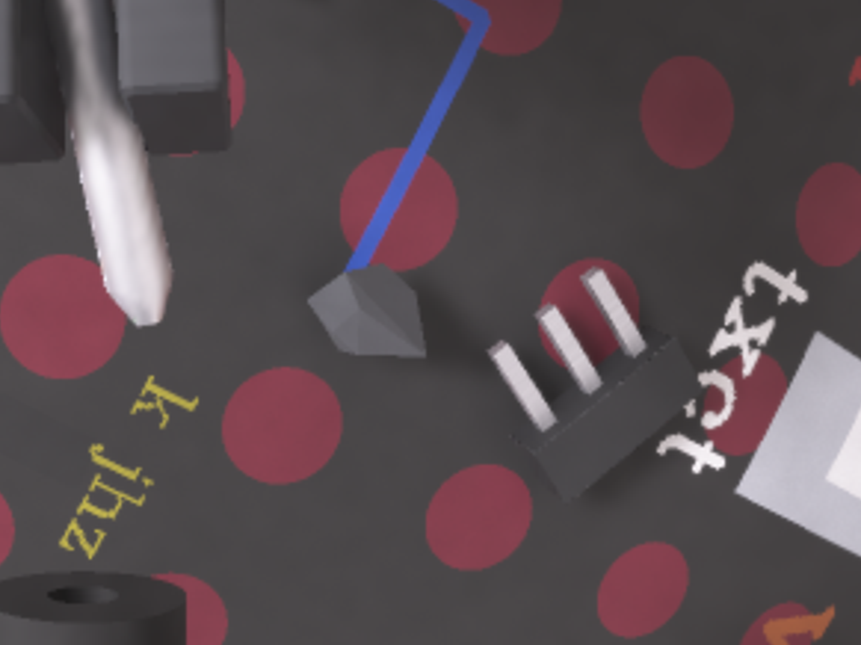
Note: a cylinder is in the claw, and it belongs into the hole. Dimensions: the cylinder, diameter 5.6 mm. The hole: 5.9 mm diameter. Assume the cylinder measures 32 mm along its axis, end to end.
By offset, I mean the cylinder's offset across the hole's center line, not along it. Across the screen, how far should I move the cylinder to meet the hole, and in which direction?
6 mm to the left
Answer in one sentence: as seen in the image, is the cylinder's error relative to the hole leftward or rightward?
Its error is rightward.
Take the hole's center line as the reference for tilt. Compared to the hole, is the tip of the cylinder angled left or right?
Right.
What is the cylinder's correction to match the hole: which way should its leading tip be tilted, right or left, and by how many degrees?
Left, 13 degrees
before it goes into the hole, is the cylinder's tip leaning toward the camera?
no
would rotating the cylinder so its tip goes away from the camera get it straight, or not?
no
